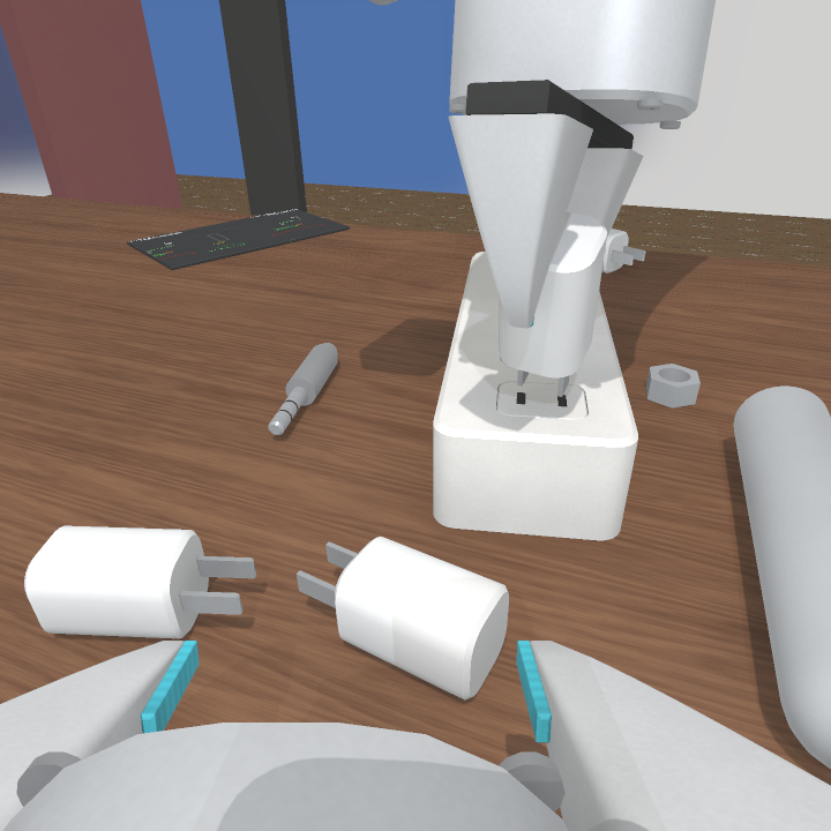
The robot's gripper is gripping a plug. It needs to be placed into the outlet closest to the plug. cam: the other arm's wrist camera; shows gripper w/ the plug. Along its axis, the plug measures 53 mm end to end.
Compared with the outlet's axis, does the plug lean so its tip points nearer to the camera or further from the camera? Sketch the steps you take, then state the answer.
If it were straight, the plug would be seen about 62° from end-on
It's seen about 44° from end-on
Its upper end leans 62 - 44 = 18° nearer to the camera, so its tip points further from the camera
Answer: Further
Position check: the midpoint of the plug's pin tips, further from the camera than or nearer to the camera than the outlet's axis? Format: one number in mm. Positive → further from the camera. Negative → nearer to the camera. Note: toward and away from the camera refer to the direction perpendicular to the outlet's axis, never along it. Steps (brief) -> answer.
Tip at (542,385), outlet at (541,399)
Gap along the axis ≈ 5.4 mm
Pushed straight in, it lands at (541,400)
Its miss has a component of 0.8 px nearer to the camera
Scale that way ≈ 1.56 px/mm
Offset = 0.8 / 1.56 = 0.5 mm
Answer: -0.5
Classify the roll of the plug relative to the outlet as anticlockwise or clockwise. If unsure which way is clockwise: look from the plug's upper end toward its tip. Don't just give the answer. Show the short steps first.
Across its tip, its midline runs from (521,379) to (565,391)
Matched to the outlet, that would run from (519,384) to (566,385)
So it's rolled about 19° clockwise
Answer: Clockwise
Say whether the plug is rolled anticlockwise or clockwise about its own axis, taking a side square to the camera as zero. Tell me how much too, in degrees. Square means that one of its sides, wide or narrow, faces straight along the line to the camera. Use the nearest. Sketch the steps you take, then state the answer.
Across its tip, its midline runs from (521,379) to (565,391)
Square to the camera, that would run from (519,383) to (566,386)
So it's rolled about 16° clockwise
Answer: Clockwise, 16°
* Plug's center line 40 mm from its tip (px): (550,278)
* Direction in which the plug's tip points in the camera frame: [0.10, 0.65, 0.75]
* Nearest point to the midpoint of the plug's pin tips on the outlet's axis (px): (543,384)
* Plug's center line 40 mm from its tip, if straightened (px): (555,257)
